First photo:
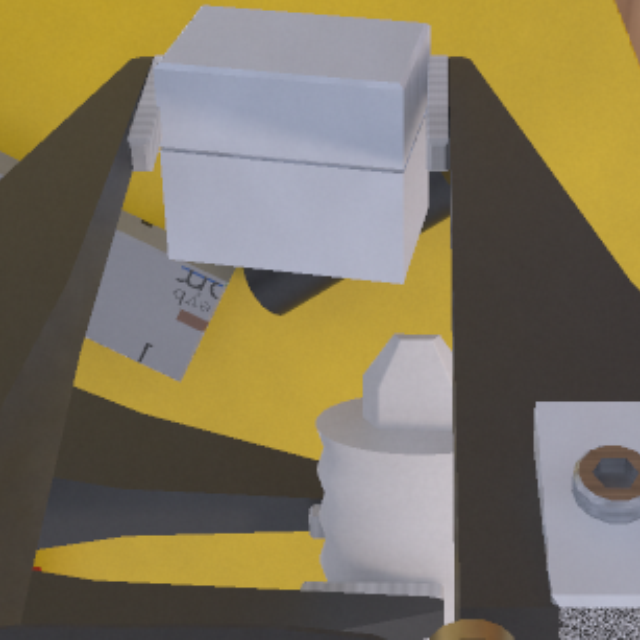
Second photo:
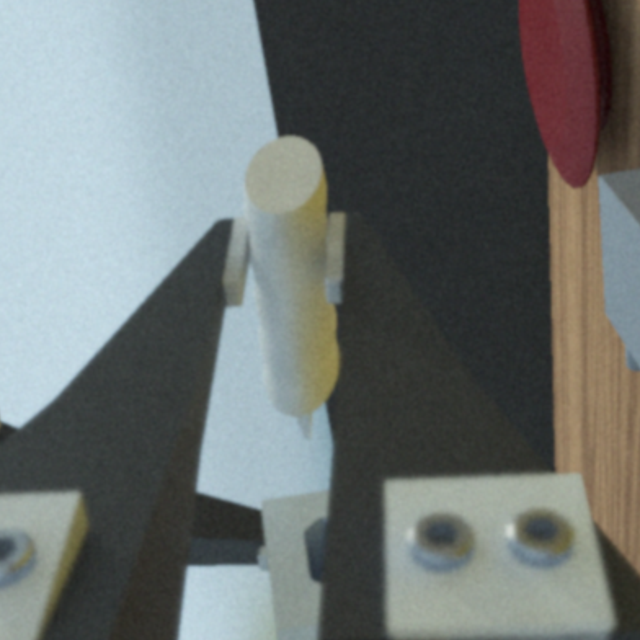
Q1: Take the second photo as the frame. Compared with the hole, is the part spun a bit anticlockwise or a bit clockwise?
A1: clockwise
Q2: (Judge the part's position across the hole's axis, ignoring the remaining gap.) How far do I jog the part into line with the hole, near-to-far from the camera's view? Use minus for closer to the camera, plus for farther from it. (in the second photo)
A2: -13.3 mm
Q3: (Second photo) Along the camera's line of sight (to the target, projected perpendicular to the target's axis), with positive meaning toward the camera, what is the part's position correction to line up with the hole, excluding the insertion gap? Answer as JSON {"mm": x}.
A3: {"mm": 13.3}
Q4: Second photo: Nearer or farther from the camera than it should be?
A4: farther
